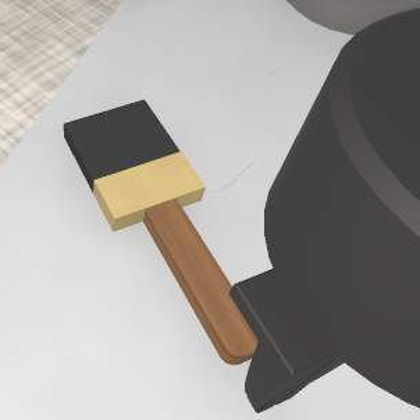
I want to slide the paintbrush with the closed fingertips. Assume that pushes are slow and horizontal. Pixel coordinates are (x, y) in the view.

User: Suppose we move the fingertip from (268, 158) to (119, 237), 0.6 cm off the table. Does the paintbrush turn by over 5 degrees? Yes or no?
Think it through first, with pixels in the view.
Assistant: In the view, it goes mostly left.
The center of mass is at (151, 195).
The push's line passes below the center of mass.
Pushing left, below the center of mass, turns it clockwise.
Answer: Yes
